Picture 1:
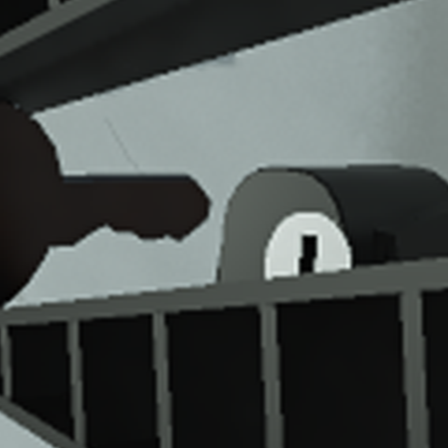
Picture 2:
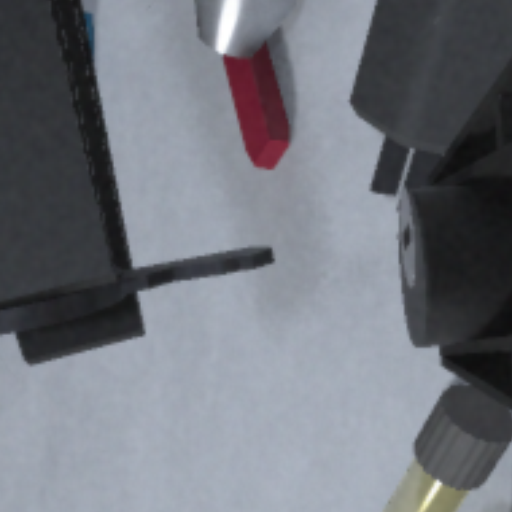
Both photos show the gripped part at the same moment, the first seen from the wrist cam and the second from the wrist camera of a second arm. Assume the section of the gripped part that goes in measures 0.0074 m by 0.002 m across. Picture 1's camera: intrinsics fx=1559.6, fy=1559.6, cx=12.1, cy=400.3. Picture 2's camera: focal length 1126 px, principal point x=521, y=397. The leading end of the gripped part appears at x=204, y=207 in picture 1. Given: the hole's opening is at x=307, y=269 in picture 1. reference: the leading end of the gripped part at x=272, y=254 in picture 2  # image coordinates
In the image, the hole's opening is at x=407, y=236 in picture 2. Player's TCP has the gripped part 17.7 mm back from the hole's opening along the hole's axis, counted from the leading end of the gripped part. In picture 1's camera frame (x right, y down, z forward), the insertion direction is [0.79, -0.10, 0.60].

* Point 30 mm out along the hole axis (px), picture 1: x=116, y=282
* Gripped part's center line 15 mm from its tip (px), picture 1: x=90, y=210
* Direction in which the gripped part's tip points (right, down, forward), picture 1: [0.86, -0.09, 0.50]
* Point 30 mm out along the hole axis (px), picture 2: x=174, y=251
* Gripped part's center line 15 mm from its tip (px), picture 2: x=161, y=275
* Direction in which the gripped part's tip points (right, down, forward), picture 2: [0.95, -0.22, 0.23]
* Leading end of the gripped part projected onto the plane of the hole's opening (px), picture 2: x=400, y=245
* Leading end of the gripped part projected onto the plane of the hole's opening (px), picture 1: x=313, y=204
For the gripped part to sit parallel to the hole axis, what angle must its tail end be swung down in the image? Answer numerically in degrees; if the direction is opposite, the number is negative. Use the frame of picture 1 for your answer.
0
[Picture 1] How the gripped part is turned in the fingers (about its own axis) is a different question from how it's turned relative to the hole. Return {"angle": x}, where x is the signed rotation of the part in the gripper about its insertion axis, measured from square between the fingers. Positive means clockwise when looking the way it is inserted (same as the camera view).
{"angle": 30}
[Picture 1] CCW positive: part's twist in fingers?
-30°
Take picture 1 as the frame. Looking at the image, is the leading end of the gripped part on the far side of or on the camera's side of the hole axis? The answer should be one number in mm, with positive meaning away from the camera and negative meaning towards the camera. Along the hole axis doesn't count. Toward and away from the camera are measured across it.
-1.2
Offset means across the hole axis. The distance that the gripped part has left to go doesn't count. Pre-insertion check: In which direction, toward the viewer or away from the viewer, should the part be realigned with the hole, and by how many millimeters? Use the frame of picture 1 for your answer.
Away from the viewer, 1.2 mm
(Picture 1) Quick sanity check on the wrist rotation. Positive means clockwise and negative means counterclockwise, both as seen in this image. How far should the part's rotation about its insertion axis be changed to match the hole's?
-19°
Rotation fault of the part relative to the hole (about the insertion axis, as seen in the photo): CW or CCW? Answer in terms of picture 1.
CW
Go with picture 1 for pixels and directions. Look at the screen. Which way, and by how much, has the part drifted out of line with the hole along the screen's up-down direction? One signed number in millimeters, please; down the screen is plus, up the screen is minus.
-7.5 mm
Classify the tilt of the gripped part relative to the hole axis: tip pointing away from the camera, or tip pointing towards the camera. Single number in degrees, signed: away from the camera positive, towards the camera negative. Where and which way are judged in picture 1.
-7
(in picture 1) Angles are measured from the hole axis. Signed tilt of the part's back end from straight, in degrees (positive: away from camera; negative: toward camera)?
+7°
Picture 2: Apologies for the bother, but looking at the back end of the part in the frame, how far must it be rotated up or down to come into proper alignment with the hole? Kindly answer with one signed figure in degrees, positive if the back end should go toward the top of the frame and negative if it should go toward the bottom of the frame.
+7°
